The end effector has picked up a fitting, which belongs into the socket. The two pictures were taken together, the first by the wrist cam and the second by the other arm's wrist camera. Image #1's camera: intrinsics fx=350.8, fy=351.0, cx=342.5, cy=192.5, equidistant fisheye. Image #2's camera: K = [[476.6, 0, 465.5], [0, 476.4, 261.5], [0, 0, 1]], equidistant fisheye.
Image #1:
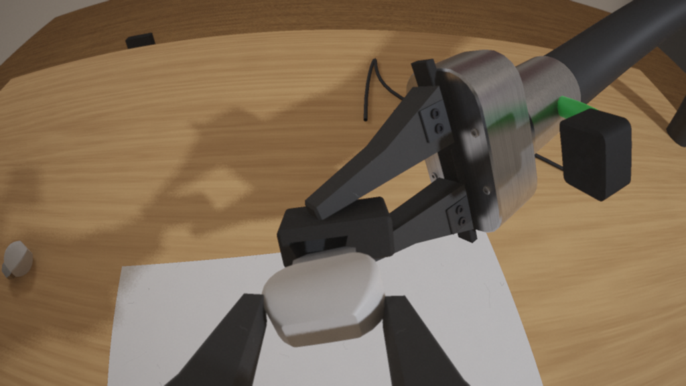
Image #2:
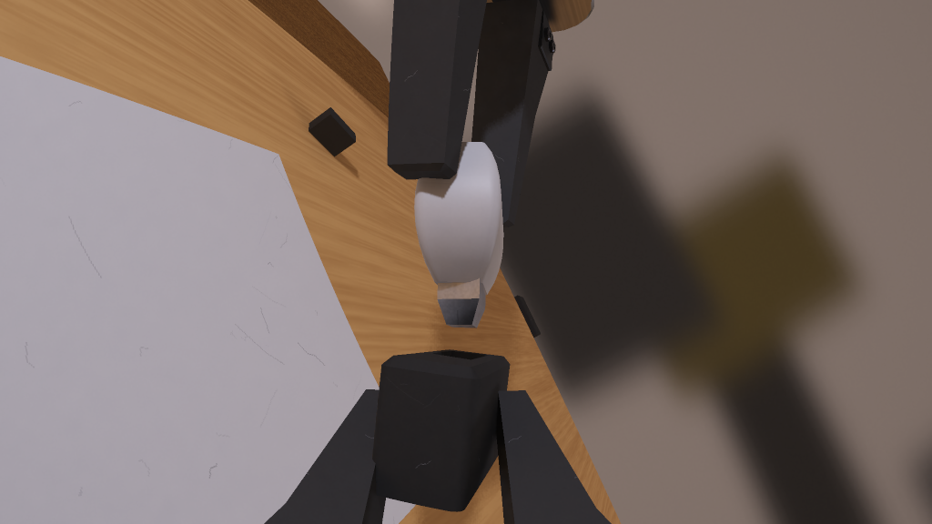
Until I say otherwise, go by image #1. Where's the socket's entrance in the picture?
(319, 249)

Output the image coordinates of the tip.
(328, 256)

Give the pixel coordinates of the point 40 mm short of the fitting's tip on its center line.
(322, 325)

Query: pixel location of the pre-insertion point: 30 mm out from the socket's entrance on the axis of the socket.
(315, 288)

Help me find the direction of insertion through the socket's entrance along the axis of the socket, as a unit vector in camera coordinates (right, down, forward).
[-0.01, -0.31, 0.95]

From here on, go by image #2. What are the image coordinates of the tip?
(462, 326)

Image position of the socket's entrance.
(461, 354)

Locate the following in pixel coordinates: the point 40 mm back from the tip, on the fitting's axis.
(466, 171)

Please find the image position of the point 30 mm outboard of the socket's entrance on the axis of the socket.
(475, 237)

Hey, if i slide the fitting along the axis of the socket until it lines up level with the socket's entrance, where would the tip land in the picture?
(458, 355)

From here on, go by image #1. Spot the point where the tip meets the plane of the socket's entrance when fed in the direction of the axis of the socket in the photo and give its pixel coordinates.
(328, 248)

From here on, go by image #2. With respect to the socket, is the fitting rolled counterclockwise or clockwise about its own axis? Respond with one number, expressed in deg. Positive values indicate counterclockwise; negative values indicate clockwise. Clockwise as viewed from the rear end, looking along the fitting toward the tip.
6.8

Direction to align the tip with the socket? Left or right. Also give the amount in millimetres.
right, 0.7 mm

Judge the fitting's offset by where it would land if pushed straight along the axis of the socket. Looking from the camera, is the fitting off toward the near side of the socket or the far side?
Near side

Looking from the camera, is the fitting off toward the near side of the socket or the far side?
Near side

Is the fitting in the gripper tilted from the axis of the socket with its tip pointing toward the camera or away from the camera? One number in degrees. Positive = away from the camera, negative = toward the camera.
-3.2

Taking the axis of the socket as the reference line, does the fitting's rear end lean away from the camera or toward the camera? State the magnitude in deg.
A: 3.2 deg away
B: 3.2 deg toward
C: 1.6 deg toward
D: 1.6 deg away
A

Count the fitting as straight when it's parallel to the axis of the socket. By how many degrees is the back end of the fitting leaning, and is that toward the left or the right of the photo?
4.8°, toward the left.

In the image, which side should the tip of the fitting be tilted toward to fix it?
Left

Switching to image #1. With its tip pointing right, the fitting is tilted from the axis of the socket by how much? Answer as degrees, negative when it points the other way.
0.9

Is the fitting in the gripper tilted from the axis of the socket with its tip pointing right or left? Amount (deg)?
right, 0.9 deg
